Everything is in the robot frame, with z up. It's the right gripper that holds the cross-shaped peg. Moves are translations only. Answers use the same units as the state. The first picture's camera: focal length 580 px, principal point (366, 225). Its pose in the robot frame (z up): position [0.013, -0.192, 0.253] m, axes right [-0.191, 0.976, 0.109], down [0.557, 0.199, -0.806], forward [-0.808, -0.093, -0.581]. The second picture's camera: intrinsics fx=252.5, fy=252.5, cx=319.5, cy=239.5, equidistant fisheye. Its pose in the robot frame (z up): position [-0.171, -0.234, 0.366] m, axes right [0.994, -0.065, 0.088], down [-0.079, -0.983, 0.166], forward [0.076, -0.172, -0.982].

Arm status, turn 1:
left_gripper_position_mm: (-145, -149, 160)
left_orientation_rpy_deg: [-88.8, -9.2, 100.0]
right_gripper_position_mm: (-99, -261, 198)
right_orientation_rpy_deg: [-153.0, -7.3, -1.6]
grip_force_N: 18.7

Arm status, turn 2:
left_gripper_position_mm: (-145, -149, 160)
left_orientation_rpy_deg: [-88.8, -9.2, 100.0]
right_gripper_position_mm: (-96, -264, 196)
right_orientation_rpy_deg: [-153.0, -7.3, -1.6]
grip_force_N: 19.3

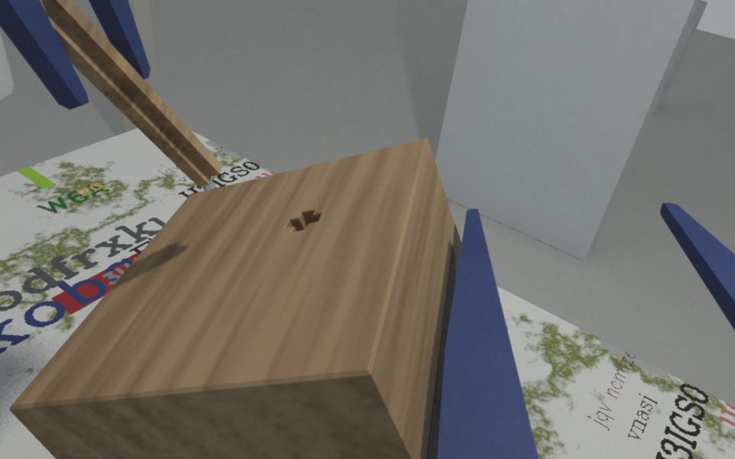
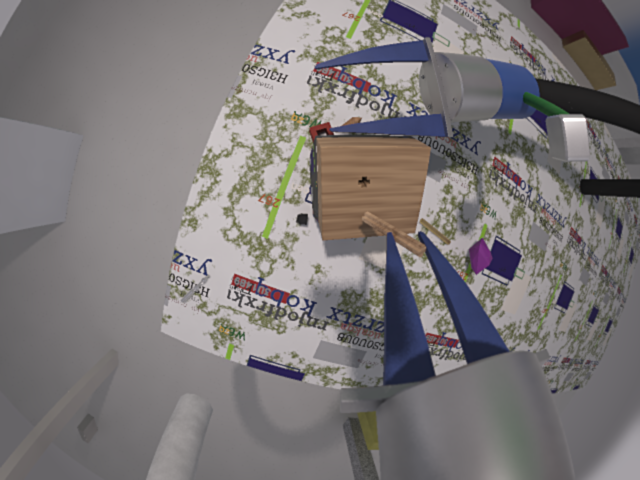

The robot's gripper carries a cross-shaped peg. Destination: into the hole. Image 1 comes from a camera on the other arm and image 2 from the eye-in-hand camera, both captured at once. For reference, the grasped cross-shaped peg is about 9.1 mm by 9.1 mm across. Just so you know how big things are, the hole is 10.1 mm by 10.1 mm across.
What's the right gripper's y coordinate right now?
-264
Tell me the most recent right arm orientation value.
[-153.0, -7.3, -1.6]
